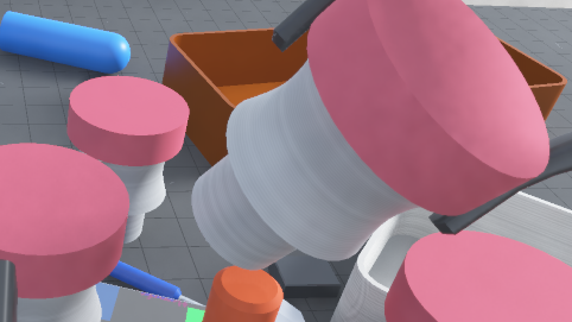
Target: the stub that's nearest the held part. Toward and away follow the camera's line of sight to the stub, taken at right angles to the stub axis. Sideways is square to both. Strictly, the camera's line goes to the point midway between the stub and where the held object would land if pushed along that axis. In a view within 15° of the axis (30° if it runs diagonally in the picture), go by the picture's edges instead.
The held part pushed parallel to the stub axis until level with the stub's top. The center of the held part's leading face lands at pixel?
(222,267)
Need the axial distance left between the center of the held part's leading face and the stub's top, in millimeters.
18 mm
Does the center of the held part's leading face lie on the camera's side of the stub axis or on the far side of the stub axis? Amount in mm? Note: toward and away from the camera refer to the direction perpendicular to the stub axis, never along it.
Far side, 3 mm
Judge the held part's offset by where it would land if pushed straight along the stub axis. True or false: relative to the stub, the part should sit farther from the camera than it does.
False
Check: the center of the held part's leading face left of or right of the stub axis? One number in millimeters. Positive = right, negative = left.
-9
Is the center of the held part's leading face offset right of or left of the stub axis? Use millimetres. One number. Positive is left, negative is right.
9
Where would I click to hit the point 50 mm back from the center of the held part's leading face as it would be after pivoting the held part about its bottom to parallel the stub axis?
(283,50)
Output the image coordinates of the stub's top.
(249,283)
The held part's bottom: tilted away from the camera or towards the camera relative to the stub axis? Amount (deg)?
Away, 9°
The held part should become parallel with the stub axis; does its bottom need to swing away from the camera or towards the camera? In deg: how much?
Towards, 9°
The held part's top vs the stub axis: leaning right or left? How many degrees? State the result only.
Right, 30°
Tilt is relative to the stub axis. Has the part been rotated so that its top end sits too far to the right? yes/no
yes
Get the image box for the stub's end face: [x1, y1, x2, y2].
[221, 265, 277, 303]
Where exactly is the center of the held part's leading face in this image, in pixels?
(235,219)
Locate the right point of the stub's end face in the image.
(277,292)
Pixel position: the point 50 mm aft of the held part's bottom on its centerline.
(383,117)
